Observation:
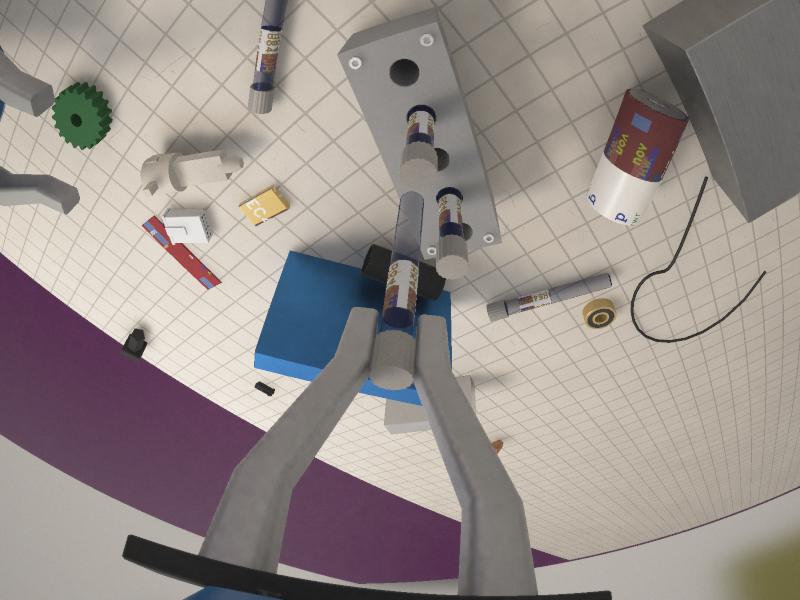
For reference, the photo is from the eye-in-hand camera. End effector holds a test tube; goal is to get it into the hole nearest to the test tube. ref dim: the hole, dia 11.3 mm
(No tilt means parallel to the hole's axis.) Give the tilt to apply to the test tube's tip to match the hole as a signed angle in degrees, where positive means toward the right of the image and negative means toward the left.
-2°
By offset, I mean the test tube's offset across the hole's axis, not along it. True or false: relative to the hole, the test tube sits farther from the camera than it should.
True
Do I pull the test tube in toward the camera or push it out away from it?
Pull it in toward the camera, 9.2 mm.
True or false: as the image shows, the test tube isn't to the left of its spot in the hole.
False
